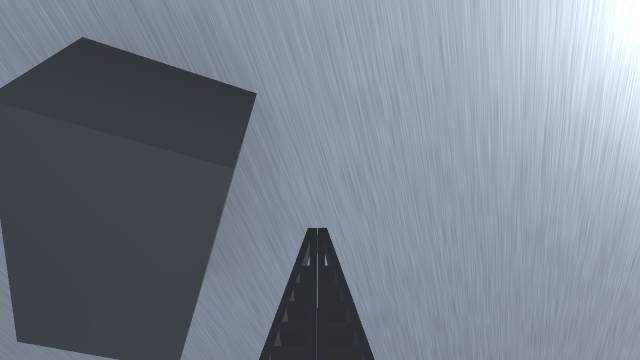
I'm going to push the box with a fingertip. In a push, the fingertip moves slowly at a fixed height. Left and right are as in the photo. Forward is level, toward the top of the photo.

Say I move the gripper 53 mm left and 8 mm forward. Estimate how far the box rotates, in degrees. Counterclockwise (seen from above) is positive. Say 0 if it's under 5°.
0

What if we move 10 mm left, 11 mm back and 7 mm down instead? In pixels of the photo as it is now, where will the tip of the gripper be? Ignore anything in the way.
[295, 239]
